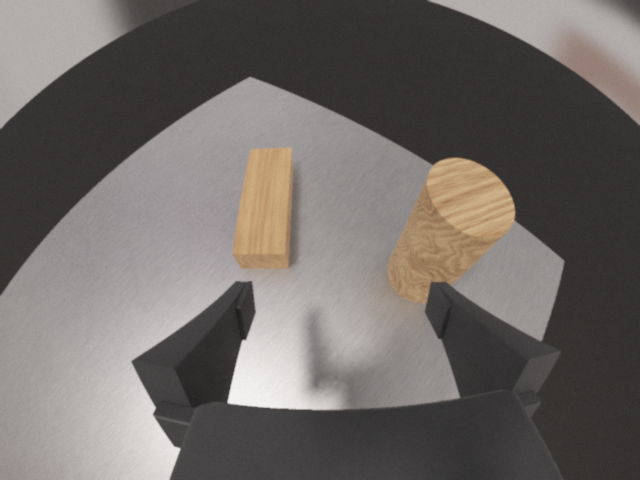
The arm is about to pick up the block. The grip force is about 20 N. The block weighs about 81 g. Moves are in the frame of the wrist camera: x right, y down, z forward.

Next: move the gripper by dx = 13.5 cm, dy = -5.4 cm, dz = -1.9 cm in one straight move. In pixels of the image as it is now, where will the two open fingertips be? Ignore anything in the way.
[535, 183] and [615, 197]

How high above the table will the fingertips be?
13.9 cm

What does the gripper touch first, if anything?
Nothing

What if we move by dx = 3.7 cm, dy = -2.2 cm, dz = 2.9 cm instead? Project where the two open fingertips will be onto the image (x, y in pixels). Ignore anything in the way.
[331, 248] and [465, 249]

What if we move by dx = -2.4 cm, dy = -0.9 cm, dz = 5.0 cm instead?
[235, 266] and [362, 268]

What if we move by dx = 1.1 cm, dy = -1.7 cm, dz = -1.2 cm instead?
[271, 264] and [459, 264]

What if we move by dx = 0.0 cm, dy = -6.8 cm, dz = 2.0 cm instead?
[263, 162] and [413, 165]
